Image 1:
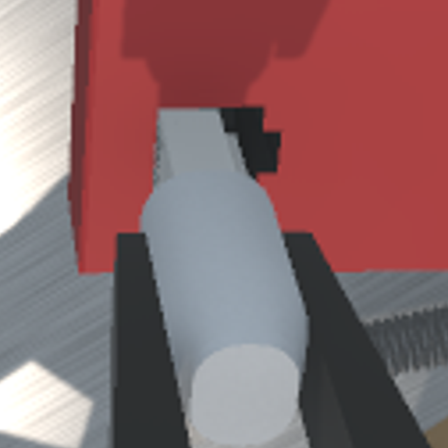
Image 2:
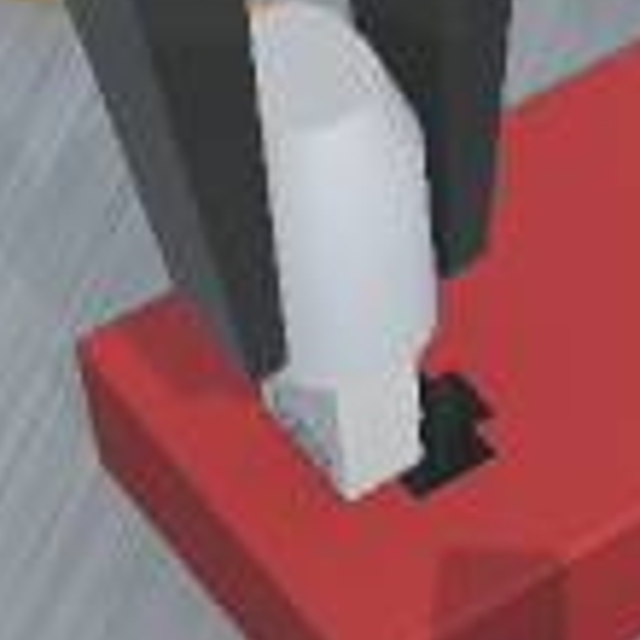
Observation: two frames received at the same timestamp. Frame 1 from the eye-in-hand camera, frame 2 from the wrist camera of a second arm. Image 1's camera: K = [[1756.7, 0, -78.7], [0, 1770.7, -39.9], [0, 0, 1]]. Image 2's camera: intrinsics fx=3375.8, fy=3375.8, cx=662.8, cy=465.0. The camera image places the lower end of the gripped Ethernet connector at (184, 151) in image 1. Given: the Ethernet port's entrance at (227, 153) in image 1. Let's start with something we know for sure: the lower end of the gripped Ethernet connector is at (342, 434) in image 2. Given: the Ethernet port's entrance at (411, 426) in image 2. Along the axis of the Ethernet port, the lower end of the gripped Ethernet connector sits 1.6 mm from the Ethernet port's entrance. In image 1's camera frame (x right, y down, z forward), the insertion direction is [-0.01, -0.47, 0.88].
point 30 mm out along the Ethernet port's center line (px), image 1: (277, 327)
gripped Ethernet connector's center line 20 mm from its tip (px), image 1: (211, 263)
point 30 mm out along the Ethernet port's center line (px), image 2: (385, 158)
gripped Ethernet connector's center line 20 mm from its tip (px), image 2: (320, 260)
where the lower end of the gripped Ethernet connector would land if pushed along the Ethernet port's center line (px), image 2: (344, 447)
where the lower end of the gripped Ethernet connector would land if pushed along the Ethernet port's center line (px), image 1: (182, 143)

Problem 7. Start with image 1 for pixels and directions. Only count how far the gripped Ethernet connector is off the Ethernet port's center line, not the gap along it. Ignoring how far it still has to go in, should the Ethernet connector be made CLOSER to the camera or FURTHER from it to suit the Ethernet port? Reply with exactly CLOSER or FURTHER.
FURTHER

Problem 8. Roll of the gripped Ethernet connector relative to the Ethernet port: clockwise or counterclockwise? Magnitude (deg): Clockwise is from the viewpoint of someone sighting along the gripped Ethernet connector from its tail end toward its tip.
0°

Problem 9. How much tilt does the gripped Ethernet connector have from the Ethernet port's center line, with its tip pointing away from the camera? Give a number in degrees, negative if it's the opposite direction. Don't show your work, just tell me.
0

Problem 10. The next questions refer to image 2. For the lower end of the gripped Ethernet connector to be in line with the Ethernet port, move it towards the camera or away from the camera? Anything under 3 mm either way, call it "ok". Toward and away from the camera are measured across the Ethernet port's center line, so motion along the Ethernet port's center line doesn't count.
ok

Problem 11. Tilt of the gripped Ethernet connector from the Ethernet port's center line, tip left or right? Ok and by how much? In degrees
0°
